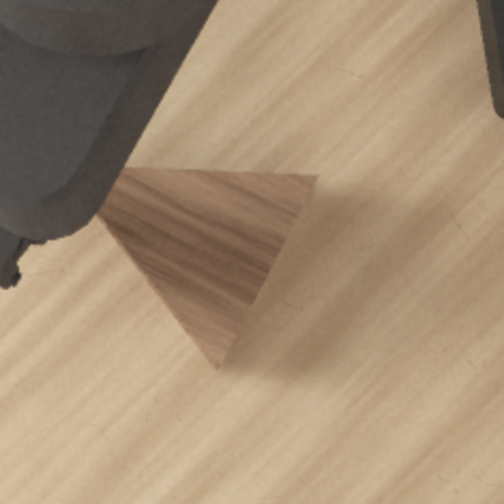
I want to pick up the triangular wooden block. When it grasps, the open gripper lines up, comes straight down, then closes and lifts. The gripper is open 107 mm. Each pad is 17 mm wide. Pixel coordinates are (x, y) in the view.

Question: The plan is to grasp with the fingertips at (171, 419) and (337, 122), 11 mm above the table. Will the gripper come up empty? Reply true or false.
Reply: false
